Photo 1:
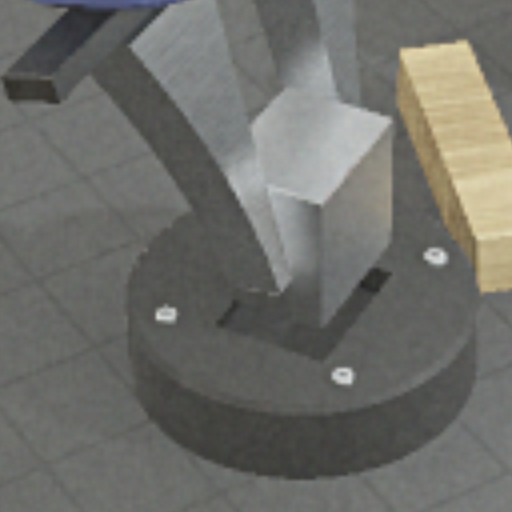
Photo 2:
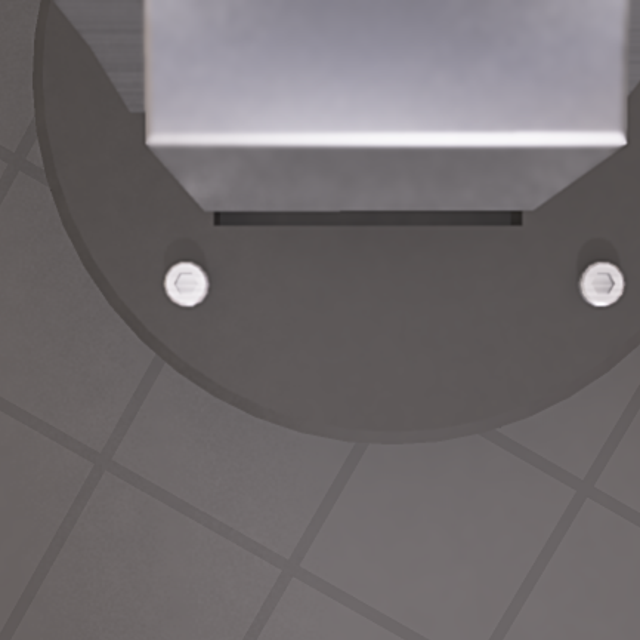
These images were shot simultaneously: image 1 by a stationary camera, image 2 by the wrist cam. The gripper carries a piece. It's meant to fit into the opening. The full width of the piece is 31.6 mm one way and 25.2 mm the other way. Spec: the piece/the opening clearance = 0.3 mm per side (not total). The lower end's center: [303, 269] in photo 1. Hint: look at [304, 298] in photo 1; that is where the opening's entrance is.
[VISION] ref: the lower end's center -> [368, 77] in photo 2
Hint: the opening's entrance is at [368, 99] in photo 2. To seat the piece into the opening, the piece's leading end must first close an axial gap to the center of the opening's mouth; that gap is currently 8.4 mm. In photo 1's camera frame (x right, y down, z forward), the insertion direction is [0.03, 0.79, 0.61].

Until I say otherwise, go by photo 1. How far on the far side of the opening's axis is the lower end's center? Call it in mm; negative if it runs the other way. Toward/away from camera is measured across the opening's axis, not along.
-0.2
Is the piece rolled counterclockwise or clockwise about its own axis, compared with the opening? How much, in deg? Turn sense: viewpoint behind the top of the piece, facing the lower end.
0.0°
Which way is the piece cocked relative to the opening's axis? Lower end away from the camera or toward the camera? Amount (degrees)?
0.4° away
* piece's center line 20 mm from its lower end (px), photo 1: [303, 195]
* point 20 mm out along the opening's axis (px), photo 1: [303, 225]
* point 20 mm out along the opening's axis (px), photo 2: [376, 41]
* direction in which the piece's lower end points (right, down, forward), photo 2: [0.01, -0.08, 1.00]
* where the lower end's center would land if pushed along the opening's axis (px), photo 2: [365, 99]
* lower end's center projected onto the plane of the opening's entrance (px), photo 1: [304, 299]
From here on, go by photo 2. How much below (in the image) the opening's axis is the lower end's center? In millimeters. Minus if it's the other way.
0.0
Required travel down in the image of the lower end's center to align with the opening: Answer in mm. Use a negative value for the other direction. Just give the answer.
0.0
